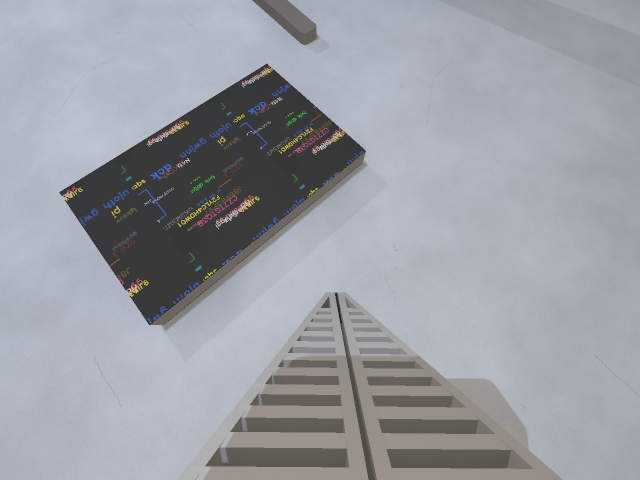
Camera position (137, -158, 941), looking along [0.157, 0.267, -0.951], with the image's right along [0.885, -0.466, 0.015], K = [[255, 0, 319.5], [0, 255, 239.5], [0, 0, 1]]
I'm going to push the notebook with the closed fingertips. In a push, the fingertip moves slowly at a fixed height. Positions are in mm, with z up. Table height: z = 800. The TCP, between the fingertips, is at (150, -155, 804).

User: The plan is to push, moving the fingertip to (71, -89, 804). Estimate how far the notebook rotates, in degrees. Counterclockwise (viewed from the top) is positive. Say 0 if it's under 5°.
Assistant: -22

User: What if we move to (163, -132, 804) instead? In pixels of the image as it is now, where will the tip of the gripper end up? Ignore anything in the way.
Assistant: (335, 255)

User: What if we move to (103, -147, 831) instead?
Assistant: (229, 337)
